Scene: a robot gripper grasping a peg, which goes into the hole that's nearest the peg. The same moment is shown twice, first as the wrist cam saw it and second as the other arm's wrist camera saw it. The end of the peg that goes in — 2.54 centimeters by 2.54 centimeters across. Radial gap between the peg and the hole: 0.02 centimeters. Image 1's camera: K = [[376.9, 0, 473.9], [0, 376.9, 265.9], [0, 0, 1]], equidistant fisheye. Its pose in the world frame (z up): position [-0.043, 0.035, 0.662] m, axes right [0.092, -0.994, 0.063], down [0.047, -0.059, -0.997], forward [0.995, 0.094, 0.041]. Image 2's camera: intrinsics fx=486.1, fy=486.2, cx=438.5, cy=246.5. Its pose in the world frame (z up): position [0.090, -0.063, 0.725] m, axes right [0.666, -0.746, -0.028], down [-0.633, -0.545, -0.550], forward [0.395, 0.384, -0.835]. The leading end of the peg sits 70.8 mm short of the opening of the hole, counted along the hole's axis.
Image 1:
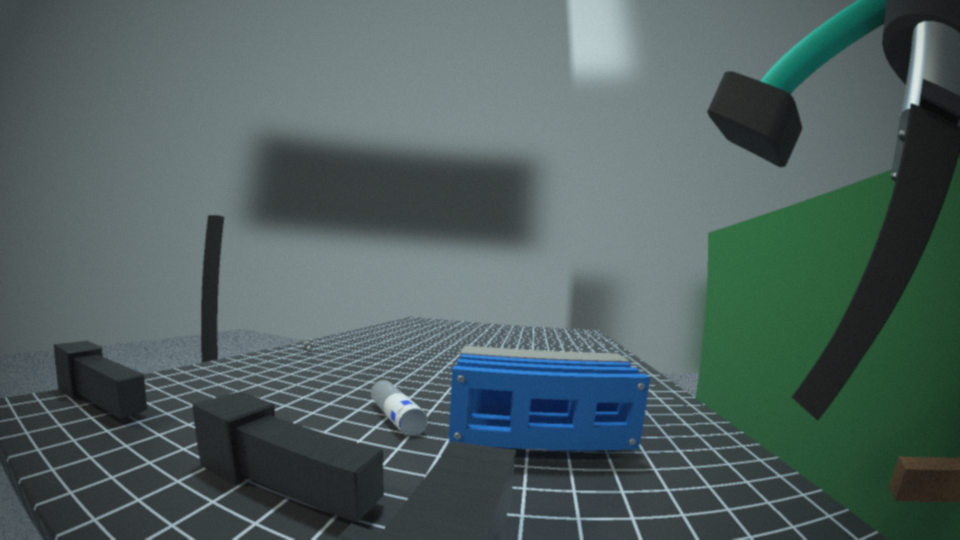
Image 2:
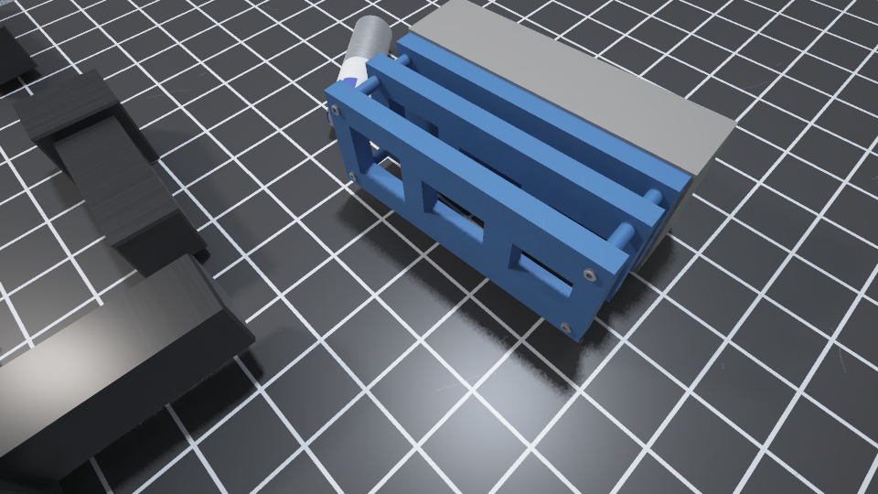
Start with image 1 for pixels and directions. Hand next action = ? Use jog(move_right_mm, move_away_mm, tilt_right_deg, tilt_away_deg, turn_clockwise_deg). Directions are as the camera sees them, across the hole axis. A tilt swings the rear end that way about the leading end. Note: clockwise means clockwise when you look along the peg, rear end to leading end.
jog(-0.6, -2.4, 9, -2, 1)
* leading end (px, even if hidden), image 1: (482,471)
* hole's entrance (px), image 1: (489,410)
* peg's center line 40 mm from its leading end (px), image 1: (453,529)
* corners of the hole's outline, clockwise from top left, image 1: (469,387), (514,391), (510,432), (466,428)
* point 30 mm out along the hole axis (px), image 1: (487,429)
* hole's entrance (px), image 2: (378,166)
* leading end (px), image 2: (224,297)
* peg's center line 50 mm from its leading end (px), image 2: (70,399)
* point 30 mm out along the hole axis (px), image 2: (317,215)
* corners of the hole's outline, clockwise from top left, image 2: (348,125), (399,158), (405,205), (360,173)
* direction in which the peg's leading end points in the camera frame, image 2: [0.77, -0.56, 0.31]
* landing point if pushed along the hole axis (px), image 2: (379,171)
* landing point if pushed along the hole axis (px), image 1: (490,414)

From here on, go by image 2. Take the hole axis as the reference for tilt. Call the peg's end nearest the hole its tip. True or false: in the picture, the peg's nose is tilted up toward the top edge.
False

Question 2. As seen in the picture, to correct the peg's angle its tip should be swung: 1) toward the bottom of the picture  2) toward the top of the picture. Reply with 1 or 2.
2
